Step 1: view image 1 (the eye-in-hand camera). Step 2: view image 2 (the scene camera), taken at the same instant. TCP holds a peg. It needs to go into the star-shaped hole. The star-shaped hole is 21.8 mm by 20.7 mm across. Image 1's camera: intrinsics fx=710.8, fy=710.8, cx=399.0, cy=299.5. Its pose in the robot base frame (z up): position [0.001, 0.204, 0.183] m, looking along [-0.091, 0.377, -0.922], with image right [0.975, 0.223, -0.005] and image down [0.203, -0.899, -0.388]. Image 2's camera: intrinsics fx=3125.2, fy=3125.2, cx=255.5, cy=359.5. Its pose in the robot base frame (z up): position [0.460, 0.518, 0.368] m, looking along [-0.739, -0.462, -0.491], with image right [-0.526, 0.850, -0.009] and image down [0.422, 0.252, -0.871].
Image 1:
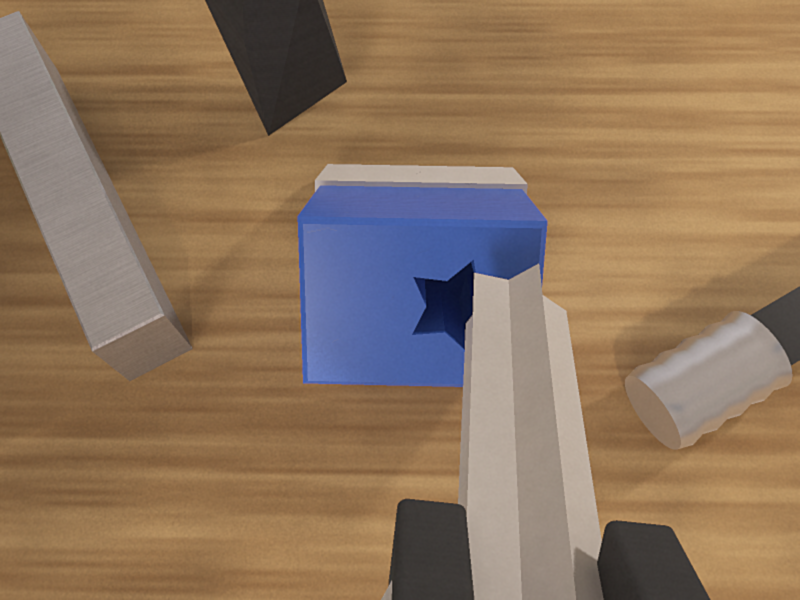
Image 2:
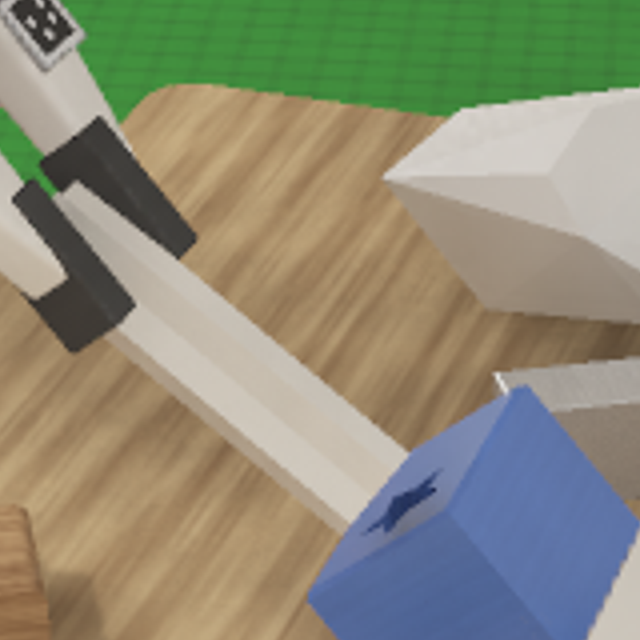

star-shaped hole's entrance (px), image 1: (454, 307)
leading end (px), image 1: (512, 304)
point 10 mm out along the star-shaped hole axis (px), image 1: (457, 323)
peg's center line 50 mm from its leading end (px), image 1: (522, 496)
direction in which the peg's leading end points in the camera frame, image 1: [0.10, -0.57, 0.82]
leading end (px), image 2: (374, 496)
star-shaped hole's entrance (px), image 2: (404, 504)
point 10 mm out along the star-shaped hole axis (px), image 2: (372, 466)
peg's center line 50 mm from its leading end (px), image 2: (177, 331)
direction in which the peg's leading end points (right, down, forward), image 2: [0.77, 0.64, -0.06]
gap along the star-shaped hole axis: 7.8 mm
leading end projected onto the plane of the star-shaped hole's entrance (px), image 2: (399, 525)
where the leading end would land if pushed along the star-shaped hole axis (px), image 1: (508, 292)
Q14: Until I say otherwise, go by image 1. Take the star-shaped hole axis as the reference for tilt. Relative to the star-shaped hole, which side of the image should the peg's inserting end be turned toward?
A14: Left
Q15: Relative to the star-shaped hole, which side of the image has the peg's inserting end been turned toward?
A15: Right
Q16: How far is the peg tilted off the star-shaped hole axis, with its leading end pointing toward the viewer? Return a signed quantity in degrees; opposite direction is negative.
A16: 14
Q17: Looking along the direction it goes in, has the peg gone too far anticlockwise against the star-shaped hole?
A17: No
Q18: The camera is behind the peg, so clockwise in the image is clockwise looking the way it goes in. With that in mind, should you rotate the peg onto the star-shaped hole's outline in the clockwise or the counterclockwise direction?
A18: Rotate it in the counterclockwise direction.
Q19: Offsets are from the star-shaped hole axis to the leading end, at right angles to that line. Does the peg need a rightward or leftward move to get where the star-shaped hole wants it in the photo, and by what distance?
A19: Leftward, 12.0 mm
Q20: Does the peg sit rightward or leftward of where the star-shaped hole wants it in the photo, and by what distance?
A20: Rightward, 12.0 mm
